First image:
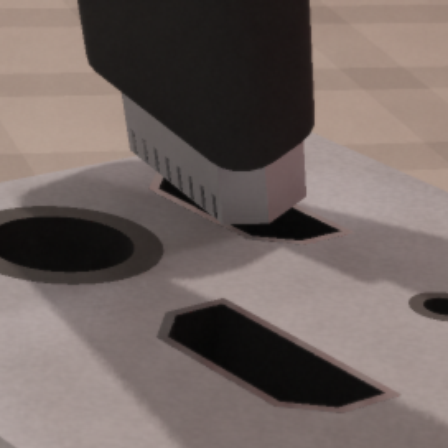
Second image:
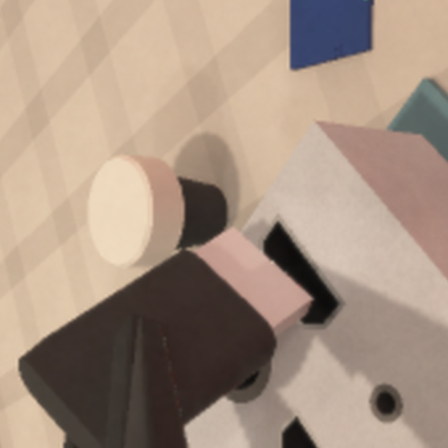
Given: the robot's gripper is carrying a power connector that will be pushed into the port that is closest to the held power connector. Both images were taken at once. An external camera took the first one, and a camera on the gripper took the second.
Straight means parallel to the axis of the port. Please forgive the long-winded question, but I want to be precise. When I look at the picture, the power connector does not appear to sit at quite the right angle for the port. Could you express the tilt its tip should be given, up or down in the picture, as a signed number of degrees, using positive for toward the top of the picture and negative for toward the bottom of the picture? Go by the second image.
-27.1°
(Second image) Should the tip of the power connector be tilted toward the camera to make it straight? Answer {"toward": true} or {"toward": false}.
{"toward": false}
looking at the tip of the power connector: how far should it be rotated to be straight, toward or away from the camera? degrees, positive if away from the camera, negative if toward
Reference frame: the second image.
+8.3°
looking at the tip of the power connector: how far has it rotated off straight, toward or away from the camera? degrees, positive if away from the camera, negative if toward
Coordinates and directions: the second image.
-8.3°
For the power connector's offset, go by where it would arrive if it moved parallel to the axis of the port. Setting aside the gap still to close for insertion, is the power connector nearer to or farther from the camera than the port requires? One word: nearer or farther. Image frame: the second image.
farther
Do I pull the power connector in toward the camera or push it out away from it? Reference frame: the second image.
Pull it in toward the camera, 3.7 mm.
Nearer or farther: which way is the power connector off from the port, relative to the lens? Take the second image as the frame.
Farther
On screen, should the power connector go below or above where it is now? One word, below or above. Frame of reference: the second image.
below
